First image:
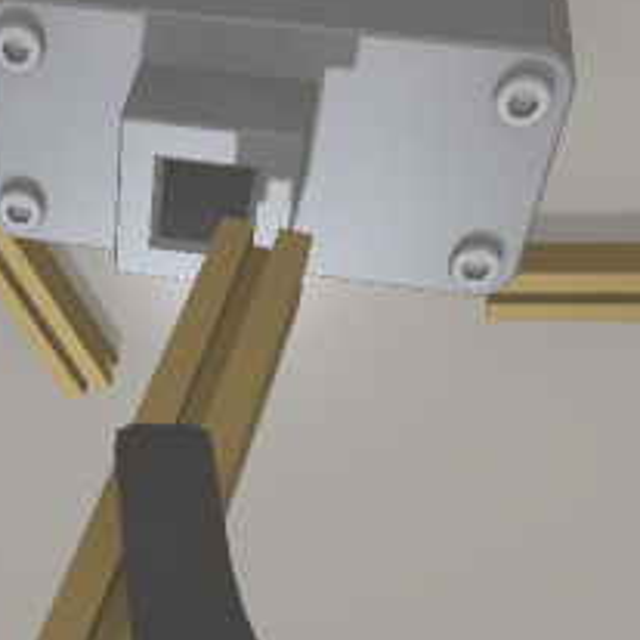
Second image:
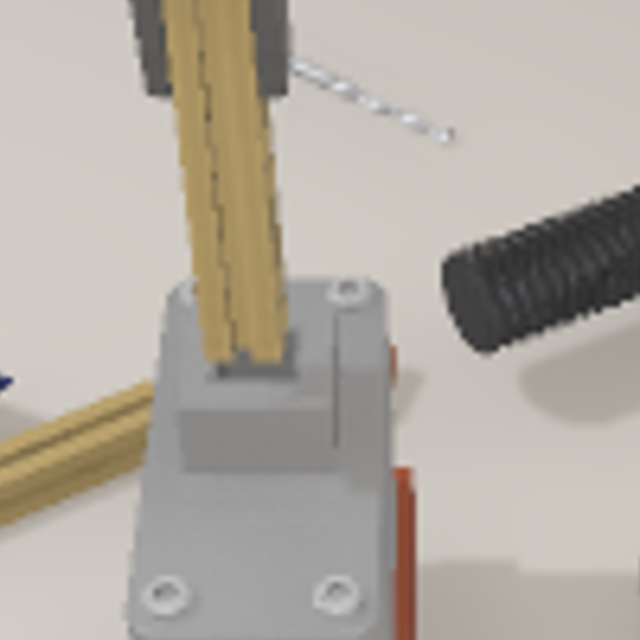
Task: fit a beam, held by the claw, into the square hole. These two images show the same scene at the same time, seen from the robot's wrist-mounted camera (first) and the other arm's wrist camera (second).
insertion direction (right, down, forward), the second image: [-0.01, 0.76, 0.65]
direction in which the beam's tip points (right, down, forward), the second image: [0.02, 0.83, 0.56]
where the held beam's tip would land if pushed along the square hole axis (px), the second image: (252, 390)
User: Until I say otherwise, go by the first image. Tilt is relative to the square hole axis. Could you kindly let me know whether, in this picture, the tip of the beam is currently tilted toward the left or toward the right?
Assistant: The tip is tilted toward the right.
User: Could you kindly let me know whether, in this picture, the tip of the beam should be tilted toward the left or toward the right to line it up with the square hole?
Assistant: The tip should be tilted toward the left.
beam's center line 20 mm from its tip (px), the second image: (233, 208)
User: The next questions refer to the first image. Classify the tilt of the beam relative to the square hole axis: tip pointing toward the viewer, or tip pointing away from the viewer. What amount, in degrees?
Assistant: 2 degrees toward
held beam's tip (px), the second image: (246, 338)
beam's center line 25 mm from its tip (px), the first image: (206, 405)
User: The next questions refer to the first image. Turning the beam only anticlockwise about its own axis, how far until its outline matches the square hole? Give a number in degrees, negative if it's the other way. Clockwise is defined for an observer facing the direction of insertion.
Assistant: 1
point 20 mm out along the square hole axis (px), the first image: (177, 309)
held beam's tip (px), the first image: (261, 263)
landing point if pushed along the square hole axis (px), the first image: (270, 218)
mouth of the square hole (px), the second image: (257, 350)
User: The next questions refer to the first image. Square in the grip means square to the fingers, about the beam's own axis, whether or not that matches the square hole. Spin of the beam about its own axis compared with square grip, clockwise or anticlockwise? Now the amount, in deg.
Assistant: 0 degrees
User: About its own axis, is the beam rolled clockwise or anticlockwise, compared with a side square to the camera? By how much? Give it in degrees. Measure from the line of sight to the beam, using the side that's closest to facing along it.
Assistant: 10 degrees anticlockwise
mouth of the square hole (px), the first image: (203, 209)
